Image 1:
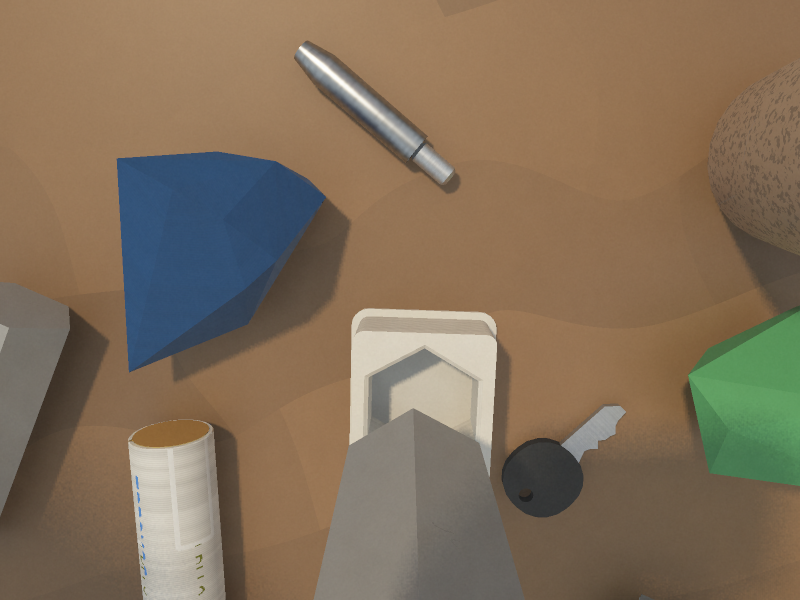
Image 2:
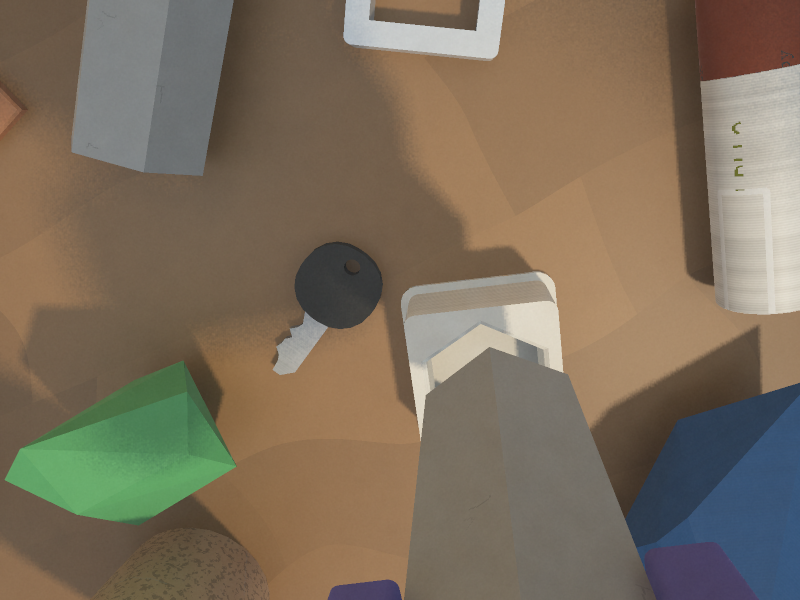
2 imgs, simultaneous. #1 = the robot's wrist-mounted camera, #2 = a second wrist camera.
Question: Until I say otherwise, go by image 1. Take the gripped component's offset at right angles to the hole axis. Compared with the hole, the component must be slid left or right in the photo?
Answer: Right

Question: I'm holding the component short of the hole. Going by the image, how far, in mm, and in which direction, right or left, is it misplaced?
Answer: 2.0 mm, left

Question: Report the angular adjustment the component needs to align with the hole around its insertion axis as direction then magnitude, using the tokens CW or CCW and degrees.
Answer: CW 3

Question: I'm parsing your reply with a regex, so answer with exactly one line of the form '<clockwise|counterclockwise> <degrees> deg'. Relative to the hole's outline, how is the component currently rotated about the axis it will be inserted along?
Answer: counterclockwise 3 deg

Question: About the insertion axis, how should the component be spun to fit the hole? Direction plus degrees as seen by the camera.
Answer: CW 3°

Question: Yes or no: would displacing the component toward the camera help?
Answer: Yes

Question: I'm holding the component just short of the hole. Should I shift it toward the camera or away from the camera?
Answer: I should shift it toward the camera.
